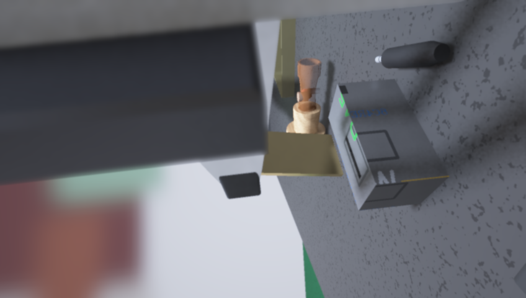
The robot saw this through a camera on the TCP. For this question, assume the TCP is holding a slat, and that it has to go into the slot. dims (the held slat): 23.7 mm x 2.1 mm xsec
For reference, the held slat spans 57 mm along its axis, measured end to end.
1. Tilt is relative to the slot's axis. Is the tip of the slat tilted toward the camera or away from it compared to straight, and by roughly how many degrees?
Away from the camera, 11°

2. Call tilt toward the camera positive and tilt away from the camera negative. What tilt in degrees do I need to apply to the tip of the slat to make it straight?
+11°

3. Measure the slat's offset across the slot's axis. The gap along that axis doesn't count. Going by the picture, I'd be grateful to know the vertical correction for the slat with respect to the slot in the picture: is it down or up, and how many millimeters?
Down, 1.6 mm

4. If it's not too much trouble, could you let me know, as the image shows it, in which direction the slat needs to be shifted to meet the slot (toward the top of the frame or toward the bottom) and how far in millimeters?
Toward the bottom of the frame, 1.6 mm

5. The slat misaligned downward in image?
No

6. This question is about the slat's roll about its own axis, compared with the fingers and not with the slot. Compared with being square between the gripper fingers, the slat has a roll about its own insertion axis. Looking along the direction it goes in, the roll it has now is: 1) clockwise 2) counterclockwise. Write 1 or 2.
2

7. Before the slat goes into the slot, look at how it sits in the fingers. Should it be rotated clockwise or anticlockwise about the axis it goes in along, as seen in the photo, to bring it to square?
It should be rotated clockwise.

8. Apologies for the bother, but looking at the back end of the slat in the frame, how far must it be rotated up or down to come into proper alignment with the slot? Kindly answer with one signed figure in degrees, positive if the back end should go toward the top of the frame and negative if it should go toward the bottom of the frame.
-7°

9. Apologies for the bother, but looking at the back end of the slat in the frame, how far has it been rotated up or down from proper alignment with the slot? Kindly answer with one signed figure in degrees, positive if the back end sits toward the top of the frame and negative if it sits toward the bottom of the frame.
+7°

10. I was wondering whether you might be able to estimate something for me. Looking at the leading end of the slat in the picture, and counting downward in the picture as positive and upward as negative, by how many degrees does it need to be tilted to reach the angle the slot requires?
-7°
